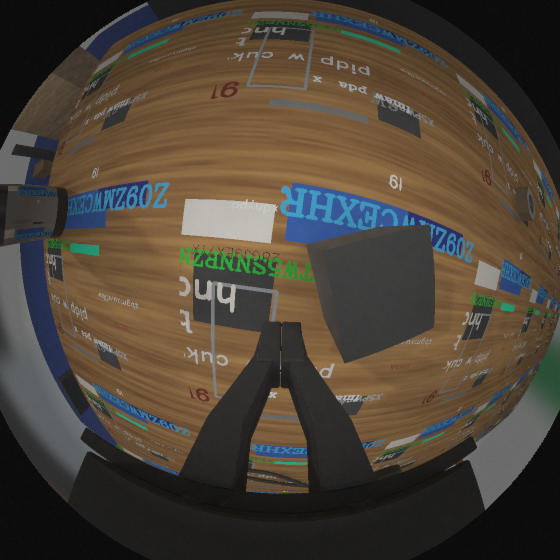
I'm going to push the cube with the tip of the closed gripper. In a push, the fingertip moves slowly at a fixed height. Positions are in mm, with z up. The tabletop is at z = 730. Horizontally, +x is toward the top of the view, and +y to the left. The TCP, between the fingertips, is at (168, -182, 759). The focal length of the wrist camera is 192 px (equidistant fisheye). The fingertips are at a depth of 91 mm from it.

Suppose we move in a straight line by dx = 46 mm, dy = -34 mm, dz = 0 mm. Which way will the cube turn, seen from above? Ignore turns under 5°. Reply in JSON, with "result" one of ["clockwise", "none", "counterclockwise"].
{"result": "clockwise"}

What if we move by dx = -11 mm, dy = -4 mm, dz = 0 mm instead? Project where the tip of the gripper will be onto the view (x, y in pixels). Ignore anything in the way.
(288, 354)

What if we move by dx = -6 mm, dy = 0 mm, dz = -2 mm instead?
(281, 345)
